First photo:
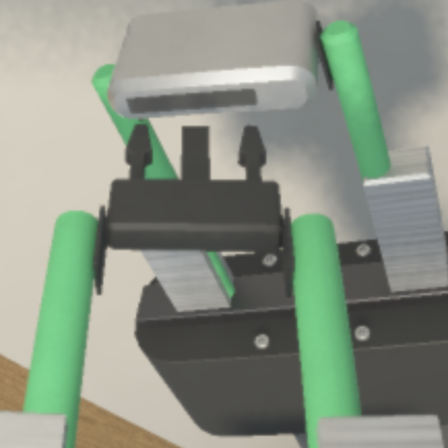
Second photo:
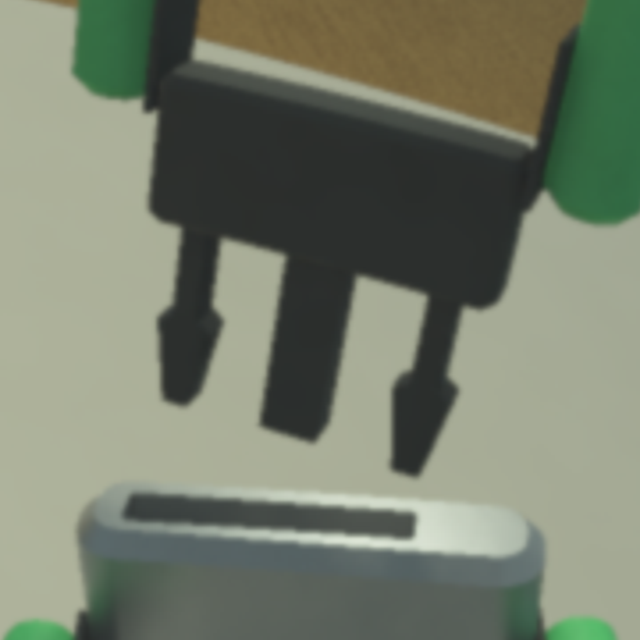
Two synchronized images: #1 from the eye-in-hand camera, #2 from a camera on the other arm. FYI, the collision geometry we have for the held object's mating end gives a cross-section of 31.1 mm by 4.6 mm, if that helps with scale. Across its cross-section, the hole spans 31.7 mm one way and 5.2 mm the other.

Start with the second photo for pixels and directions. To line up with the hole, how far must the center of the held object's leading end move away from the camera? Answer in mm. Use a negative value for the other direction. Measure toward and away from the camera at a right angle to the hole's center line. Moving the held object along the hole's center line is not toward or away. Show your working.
The second photo: leading end at (293, 428), hole at (268, 515)
The first photo: leading end at (195, 132), hole at (191, 101)
Let g be the gap along the axis, d the offset away from the second photo's camera, and s the offset to the right in the second photo
s ≈ 2.8 mm
In the second photo it looks 8.8 mm out along the axis: 0.79 g + 0.62 d - 0.01 s = 8.8
In the first photo it looks 6.8 mm out along the axis: 0.67 g - 0.65 d - 0.36 s = 6.8
Solving: g = 11.4 mm, d = -0.3 mm
Answer: +0.3
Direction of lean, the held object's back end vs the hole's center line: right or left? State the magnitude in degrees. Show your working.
Leading end at (293, 428)
30 mm back along its center line: (340, 154)
If it were straight, that would be at (290, 159)
The difference has a component of 50.7 px right
At about 10.98 px/mm, that's 50.7 / 10.98 = 4.6 mm
Its back end leans asin(4.6 / 30) = 9° that way, so its leading end points left
Answer: right, 9°
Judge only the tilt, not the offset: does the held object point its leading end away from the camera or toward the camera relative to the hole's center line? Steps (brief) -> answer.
If it were straight, the held object would be seen about 55° from end-on
It's seen about 59° from end-on
Its back end leans 59 - 55 = 4° away from the camera, so its leading end points toward the camera
Answer: toward
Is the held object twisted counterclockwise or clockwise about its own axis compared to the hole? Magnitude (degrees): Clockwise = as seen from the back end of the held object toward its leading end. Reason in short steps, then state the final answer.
Across its leading end, its midline runs from (168, 390) to (424, 468)
Matched to the hole, that would run from (159, 404) to (428, 454)
So it's rolled about 12° clockwise
Answer: clockwise, 12°
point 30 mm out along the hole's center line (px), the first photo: (172, 194)
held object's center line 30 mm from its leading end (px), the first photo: (194, 223)
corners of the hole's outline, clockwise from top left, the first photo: (125, 98), (254, 88), (258, 104), (130, 114)
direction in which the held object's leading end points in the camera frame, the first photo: [0.00, -0.70, 0.71]
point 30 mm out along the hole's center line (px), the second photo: (262, 267)
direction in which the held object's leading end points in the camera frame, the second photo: [-0.15, 0.76, 0.64]
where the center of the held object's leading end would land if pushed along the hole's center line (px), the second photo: (294, 515)
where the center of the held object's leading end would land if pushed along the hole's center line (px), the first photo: (202, 99)
